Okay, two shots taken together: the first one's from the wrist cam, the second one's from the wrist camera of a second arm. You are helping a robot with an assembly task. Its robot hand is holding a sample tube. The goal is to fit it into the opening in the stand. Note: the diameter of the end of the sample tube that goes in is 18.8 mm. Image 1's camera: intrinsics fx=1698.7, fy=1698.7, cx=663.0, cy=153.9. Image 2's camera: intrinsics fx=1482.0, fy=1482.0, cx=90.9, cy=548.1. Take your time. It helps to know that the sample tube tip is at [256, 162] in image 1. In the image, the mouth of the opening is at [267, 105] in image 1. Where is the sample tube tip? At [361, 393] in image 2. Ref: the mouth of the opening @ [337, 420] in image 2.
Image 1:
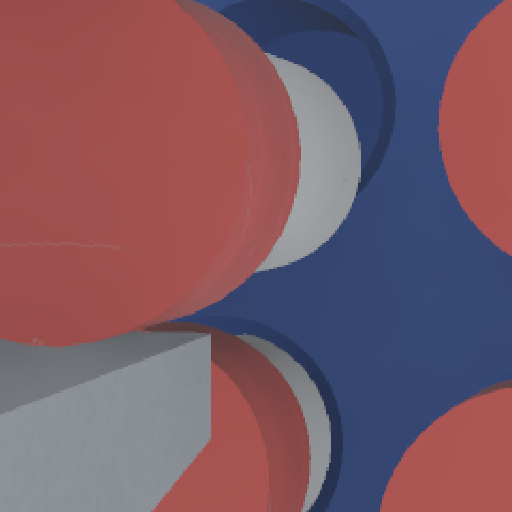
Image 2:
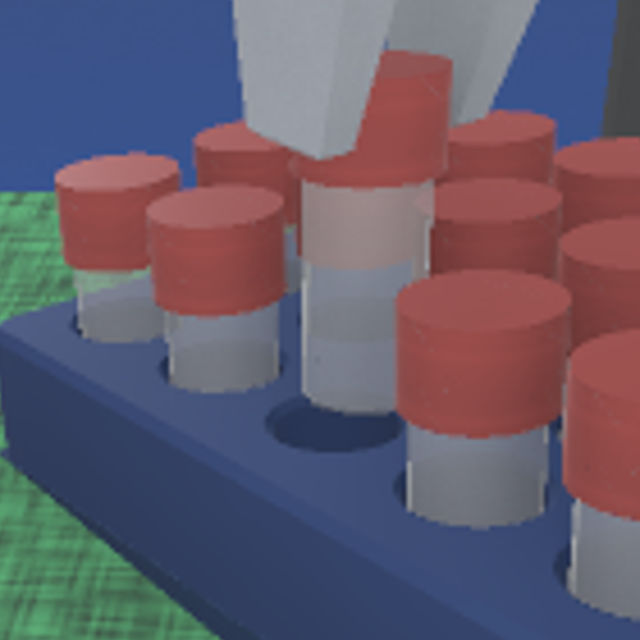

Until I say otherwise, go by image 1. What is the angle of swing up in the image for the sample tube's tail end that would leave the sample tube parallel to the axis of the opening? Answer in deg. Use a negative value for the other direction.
3
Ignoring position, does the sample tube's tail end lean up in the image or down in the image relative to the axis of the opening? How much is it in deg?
Down, 3°
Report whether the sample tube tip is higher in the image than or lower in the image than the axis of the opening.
Lower
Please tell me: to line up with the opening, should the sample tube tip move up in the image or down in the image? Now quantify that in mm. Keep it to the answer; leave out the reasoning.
Up, 5.3 mm
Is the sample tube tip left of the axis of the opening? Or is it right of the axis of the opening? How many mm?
Left, 0.3 mm
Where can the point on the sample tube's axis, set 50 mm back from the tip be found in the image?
[56, 153]
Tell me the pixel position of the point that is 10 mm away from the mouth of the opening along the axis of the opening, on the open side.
[240, 93]
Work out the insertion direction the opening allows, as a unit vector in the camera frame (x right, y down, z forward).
[0.00, 0.07, 1.00]
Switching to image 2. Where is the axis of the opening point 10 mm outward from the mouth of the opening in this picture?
[336, 361]
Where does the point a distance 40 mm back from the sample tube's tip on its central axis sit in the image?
[369, 137]
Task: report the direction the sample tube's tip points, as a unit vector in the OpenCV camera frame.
[0.05, 0.89, 0.46]
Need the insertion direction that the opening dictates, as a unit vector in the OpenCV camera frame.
[0.10, 0.86, 0.49]
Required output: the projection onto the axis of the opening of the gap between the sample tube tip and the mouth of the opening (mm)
2.7 mm
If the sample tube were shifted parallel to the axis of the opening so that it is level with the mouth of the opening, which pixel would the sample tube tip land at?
[361, 409]
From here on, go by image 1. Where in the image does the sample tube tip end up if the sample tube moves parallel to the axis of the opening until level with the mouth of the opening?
[263, 164]
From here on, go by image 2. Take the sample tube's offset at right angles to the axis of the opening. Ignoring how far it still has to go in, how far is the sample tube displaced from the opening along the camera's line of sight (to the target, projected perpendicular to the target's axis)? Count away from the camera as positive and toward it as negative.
+3.7 mm
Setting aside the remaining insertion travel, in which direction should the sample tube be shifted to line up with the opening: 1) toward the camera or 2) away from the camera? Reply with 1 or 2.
1
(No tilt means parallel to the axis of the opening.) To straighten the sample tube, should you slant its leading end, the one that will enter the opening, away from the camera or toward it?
away
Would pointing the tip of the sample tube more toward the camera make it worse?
Yes
